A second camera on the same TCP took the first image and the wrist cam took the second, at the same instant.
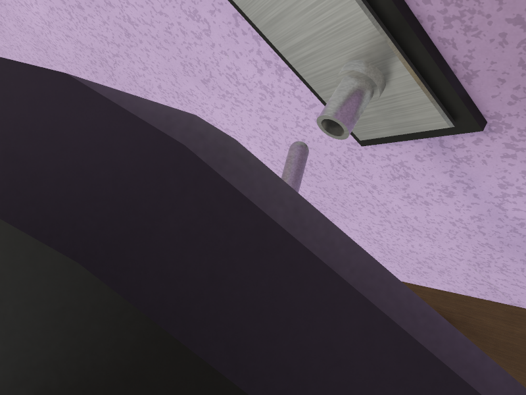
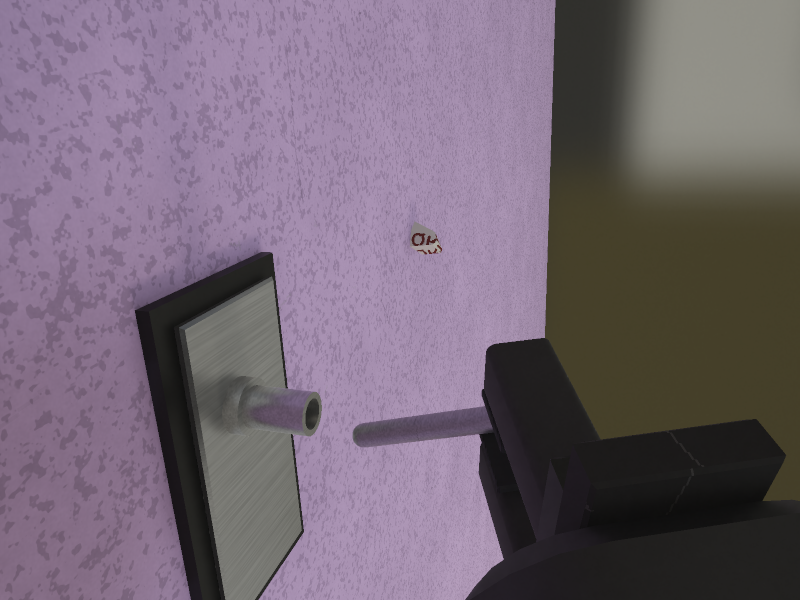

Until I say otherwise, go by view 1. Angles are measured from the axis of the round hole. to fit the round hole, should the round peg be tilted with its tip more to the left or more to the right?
right
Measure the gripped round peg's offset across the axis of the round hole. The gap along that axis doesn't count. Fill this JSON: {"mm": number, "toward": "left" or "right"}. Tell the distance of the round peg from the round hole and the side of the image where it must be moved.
{"mm": 5.7, "toward": "right"}
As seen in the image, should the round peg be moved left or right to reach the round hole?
Right
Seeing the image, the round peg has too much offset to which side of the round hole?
The left
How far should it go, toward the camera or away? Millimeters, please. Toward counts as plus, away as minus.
-1.5 mm
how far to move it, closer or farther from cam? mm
farther, 1.5 mm
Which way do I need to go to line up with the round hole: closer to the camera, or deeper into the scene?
Deeper into the scene.
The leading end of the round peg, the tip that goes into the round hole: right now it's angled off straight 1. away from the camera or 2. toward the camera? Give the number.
2
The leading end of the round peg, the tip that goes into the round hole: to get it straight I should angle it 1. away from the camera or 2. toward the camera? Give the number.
1
